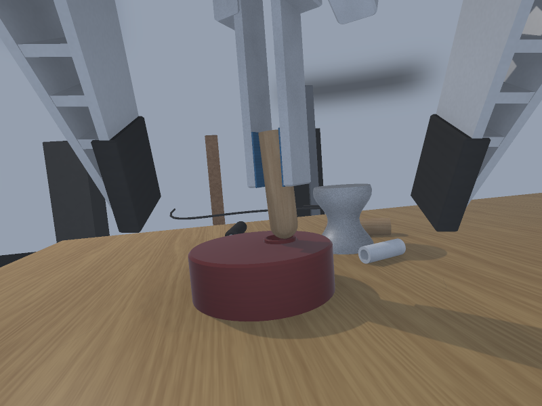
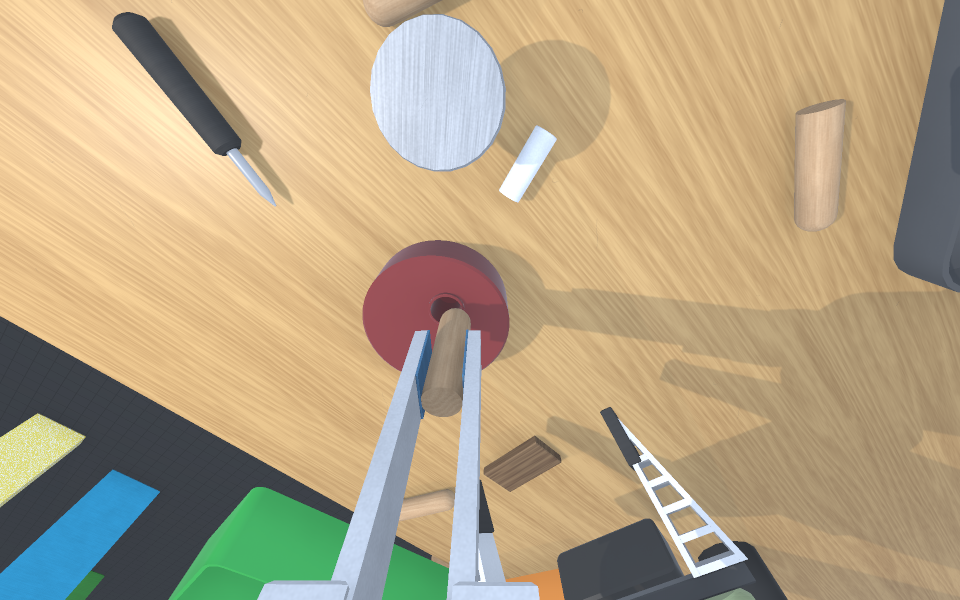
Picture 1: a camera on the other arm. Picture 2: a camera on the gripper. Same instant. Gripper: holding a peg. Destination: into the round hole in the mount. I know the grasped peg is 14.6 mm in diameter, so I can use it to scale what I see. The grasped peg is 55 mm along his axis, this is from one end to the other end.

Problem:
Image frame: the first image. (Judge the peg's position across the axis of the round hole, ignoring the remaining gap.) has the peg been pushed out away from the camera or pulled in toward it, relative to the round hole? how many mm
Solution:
pulled in toward the camera, 4.7 mm
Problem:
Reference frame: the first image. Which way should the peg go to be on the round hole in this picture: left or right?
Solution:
left
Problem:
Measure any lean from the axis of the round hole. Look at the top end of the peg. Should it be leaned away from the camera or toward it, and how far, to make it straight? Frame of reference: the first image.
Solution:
Away from the camera, 2 degrees
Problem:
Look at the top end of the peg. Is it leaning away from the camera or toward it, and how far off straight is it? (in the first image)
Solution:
Toward the camera, 2 degrees
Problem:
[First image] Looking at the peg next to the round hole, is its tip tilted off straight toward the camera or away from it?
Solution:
Its tip is tilted off away from the camera.
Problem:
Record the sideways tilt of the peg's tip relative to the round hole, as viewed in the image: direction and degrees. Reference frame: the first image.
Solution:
Right, 3°
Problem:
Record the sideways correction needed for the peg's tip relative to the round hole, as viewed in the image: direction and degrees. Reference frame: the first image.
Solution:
Left, 3°
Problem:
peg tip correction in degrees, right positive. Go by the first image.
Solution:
-3
